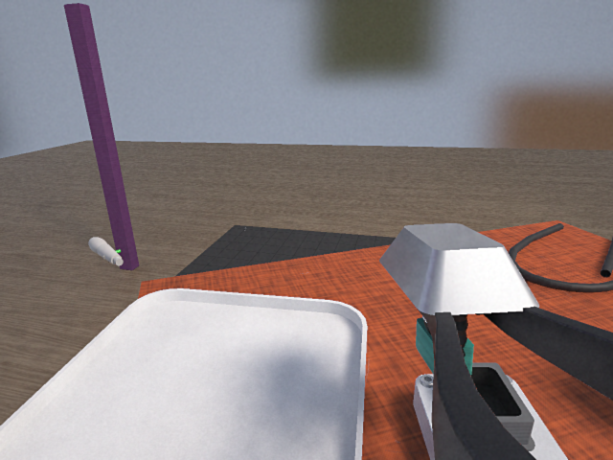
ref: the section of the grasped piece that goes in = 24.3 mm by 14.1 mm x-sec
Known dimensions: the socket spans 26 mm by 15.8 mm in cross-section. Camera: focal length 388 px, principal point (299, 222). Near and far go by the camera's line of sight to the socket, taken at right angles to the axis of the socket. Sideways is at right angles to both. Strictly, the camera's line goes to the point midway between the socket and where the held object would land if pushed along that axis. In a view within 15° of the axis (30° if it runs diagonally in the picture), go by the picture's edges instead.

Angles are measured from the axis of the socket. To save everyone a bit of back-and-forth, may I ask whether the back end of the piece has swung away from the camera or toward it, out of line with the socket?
Away
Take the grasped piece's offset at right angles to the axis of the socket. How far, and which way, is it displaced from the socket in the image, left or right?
18.3 mm left
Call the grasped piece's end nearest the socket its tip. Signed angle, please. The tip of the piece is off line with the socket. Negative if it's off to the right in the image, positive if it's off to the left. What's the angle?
-4°
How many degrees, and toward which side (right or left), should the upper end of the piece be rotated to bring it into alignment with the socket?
4° to the right
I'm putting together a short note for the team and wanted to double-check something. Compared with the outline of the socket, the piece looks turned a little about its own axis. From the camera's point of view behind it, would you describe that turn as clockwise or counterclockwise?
Counterclockwise
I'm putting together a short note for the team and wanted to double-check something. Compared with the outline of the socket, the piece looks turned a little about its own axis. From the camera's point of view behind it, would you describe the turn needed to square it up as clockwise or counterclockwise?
Clockwise
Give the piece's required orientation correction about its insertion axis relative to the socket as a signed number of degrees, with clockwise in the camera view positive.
5°
